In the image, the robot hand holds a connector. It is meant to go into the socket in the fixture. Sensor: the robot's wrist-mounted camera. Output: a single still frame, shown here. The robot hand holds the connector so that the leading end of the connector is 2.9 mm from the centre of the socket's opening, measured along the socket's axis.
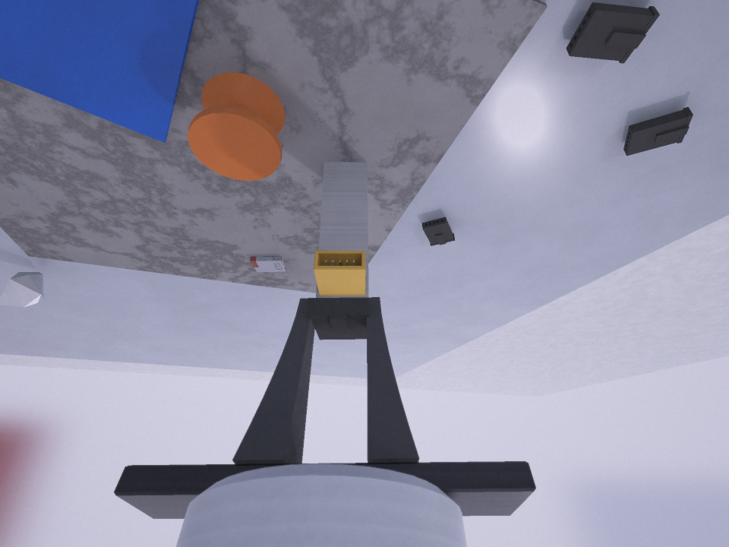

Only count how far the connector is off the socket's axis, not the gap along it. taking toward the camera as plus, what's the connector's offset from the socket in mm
+33.8 mm
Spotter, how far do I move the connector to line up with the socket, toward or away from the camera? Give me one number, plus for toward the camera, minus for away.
-33.8 mm
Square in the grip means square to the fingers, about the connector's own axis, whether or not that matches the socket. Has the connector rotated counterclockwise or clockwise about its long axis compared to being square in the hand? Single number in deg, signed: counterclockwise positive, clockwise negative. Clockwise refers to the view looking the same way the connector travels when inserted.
0
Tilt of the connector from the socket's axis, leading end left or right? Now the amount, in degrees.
right, 2 degrees
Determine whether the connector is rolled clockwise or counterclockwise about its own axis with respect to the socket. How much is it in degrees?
0 degrees
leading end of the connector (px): [343, 332]
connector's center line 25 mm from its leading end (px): [338, 307]
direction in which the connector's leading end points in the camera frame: [0.01, 0.46, 0.89]
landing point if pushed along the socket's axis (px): [344, 335]
